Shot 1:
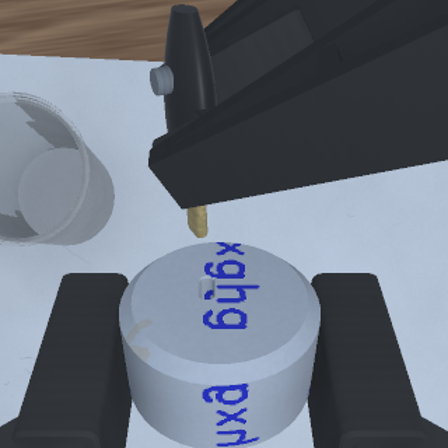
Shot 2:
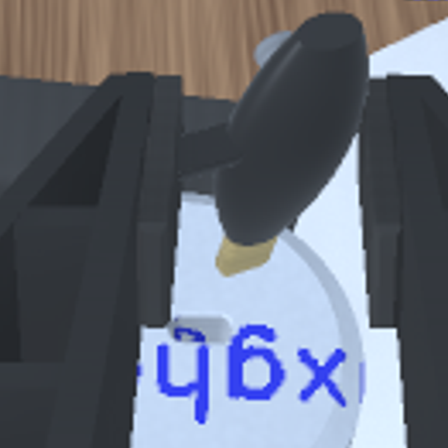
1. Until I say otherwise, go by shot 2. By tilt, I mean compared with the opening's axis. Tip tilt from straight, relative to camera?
2° toward the camera.
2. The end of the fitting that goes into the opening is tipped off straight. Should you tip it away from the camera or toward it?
away
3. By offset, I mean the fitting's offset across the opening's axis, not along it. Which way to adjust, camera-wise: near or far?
Near.
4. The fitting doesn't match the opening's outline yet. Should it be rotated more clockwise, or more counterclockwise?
It should be rotated more clockwise.
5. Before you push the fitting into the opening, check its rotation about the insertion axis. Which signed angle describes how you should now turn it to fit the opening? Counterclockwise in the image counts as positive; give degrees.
-25°
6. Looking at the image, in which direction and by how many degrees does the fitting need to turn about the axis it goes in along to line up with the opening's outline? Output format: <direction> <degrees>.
clockwise 25
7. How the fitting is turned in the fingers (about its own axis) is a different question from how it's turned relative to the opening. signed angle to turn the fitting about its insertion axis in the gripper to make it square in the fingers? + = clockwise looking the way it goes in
+26°
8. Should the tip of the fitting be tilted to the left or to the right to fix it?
The tip should be tilted to the right.
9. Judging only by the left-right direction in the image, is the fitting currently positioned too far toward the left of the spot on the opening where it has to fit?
No
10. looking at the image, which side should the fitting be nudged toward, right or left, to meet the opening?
left
